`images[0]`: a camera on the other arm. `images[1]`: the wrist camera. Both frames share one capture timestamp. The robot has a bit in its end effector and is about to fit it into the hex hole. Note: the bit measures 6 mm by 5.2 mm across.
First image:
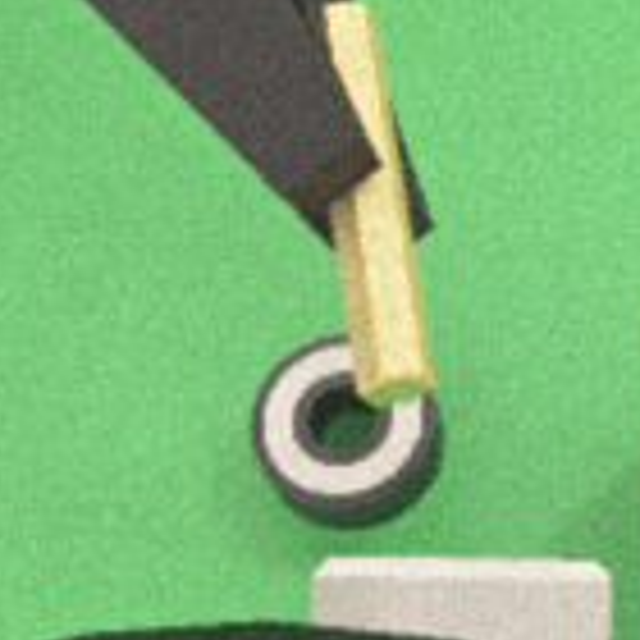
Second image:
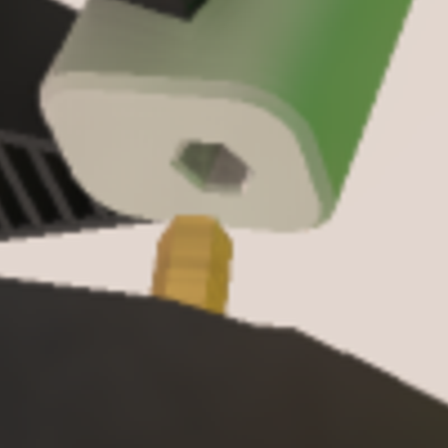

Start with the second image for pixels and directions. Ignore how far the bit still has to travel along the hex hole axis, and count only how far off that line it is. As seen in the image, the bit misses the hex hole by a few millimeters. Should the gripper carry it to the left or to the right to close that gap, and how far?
To the left, 1.0 mm
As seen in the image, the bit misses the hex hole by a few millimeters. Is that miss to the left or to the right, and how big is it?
To the right, 1.0 mm
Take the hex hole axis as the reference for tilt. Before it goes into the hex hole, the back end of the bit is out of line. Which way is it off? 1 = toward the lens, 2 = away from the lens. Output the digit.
1
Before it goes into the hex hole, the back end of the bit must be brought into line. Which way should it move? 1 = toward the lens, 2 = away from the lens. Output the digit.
2
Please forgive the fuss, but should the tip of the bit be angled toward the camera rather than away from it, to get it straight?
Yes
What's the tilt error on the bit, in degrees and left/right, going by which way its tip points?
9.6° left
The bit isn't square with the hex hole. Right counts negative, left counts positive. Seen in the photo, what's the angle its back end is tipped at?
-9.6°
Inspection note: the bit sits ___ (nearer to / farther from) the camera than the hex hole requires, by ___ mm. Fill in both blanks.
Nearer to, 8.3 mm
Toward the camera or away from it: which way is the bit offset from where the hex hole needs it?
Toward
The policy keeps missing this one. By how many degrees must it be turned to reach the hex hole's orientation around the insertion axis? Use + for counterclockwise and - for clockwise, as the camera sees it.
12.9°
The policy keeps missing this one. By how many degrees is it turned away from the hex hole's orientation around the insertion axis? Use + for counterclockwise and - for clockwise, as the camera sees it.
-12.9°
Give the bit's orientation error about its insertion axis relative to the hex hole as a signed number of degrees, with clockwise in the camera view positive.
12.9°
